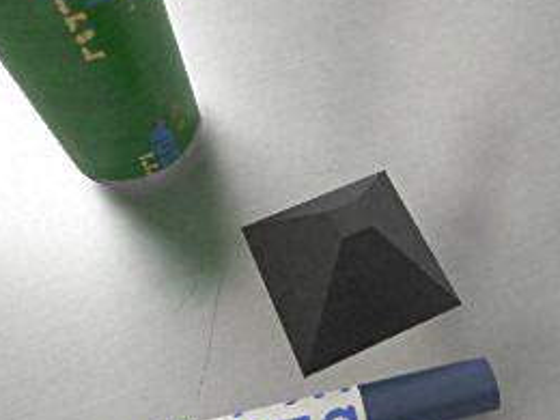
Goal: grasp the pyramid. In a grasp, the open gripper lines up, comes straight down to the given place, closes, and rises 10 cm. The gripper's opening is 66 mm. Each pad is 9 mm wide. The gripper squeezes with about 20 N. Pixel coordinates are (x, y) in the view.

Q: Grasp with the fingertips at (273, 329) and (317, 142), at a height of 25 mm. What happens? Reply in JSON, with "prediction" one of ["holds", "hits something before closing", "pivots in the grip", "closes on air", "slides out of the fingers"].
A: {"prediction": "slides out of the fingers"}
